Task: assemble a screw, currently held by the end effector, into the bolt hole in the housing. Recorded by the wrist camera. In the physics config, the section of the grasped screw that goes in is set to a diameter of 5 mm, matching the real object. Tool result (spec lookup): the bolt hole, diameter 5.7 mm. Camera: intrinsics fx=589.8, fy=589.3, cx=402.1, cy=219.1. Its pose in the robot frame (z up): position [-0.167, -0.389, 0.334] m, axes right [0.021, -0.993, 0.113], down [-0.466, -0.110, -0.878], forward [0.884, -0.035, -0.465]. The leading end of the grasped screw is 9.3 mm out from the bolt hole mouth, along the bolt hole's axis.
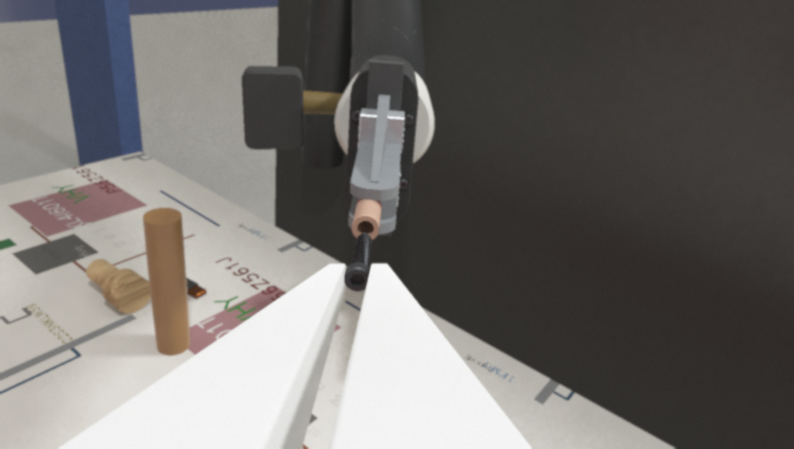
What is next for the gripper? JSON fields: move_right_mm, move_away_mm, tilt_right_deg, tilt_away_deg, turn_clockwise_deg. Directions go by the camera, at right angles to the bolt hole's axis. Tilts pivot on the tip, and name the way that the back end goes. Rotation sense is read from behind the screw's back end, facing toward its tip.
{"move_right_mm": -0.2, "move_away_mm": -0.2, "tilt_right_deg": 0, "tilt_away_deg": 0, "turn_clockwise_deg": 0}
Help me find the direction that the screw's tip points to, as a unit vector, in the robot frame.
[0.99, 0.00, -0.12]
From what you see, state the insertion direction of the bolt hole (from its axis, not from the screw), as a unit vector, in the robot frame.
[0.99, 0.01, -0.12]
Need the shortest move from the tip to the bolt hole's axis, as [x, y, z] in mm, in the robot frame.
[0.0, 0.2, 0.2]
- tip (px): [364, 239]
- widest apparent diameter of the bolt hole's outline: 17 px
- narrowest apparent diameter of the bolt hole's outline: 15 px
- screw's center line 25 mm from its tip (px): [358, 273]
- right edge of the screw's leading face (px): [371, 240]
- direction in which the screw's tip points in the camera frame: [0.01, -0.36, 0.93]
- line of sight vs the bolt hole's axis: 22°
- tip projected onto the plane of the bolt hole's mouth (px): [366, 229]
